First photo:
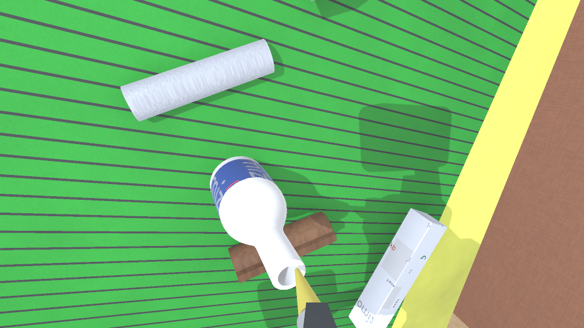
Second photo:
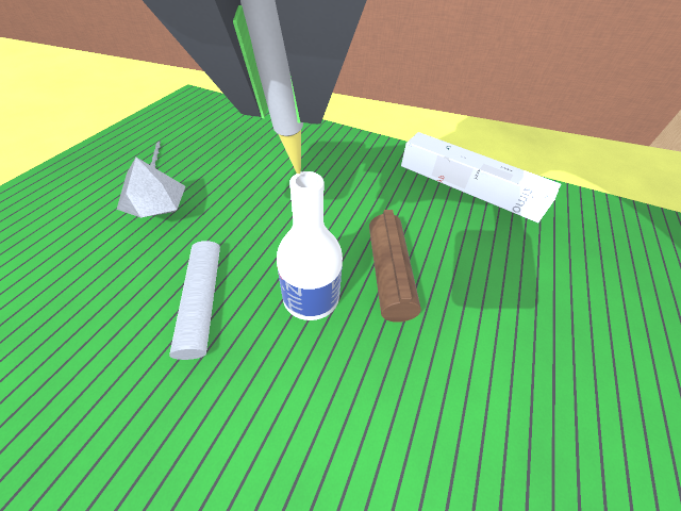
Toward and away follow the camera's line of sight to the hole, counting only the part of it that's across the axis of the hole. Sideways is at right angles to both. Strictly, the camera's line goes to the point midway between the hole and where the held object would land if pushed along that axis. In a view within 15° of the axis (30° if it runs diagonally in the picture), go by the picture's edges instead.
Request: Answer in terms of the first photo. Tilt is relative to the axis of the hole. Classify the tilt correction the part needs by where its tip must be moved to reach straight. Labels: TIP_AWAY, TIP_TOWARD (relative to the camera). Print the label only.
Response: TIP_TOWARD
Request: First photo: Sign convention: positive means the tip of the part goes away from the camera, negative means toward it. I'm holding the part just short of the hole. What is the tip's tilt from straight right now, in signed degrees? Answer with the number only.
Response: 7.7
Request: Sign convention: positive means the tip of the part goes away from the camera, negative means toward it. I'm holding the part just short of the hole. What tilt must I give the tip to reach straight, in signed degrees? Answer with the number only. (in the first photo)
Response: -7.7
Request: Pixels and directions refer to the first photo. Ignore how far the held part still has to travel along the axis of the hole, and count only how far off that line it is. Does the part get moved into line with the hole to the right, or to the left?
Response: left
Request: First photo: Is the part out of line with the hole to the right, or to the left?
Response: right
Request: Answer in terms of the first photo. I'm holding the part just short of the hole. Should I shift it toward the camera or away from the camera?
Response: I should shift it away from the camera.
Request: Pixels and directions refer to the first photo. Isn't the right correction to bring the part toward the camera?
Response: No
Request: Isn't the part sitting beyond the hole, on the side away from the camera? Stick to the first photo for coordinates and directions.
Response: No
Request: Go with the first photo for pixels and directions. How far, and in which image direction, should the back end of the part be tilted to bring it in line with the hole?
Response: 8.0° to the right
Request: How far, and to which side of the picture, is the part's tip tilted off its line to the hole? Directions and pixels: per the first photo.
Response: 8.0° to the right
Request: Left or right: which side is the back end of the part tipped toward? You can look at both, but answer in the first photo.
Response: Left
